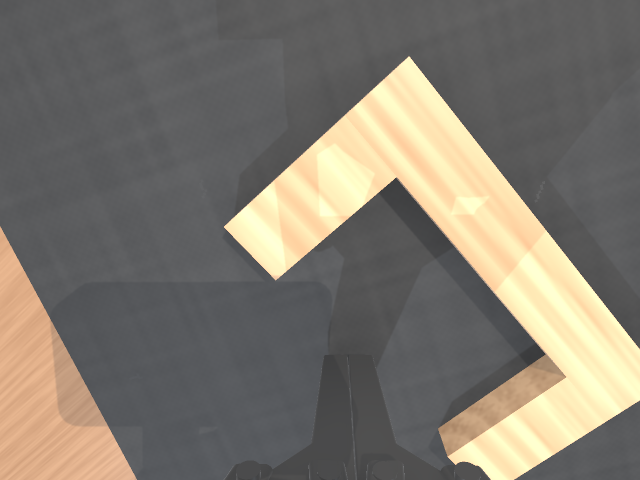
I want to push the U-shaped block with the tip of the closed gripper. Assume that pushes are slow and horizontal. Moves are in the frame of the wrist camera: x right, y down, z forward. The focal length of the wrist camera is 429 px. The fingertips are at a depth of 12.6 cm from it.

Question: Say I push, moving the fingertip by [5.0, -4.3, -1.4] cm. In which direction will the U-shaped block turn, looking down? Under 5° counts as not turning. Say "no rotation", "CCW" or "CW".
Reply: no rotation
